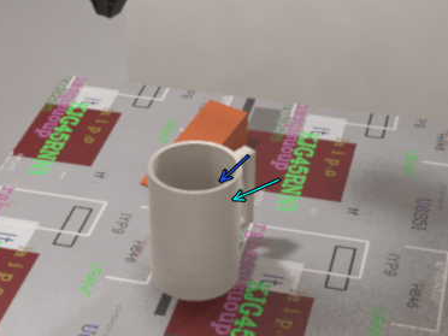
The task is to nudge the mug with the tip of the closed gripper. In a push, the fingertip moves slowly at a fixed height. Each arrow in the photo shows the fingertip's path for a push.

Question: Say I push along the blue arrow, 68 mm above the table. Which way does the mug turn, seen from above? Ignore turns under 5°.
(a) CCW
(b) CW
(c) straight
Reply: c
